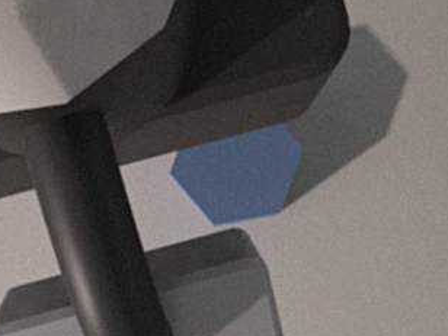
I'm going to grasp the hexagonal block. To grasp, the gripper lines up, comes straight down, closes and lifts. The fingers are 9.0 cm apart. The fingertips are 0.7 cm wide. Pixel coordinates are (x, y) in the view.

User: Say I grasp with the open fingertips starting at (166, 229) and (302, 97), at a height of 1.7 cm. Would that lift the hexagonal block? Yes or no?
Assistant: Yes
